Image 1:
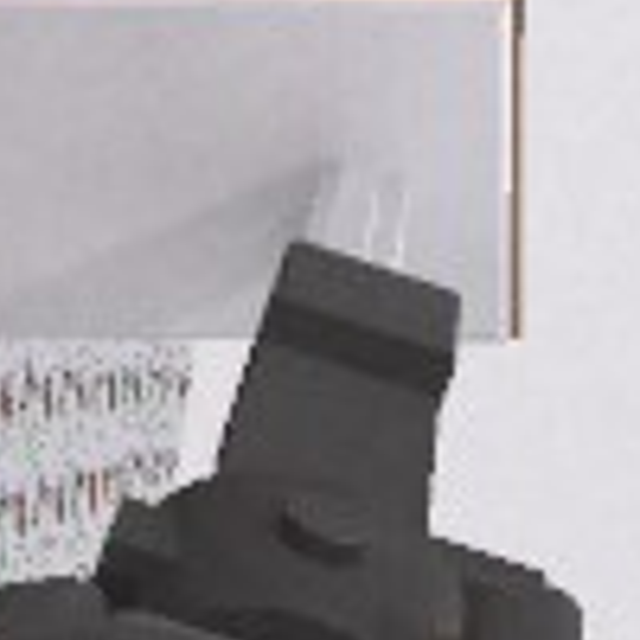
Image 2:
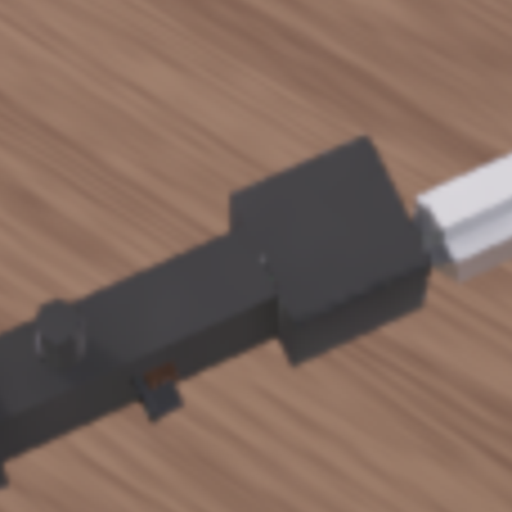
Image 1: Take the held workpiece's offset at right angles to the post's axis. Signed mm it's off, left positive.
-1 mm
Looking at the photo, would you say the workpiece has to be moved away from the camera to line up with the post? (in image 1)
Yes
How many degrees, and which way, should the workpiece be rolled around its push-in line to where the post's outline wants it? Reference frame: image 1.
18.8° counterclockwise.
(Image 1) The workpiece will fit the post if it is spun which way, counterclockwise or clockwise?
counterclockwise
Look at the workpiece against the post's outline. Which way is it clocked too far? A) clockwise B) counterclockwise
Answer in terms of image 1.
A
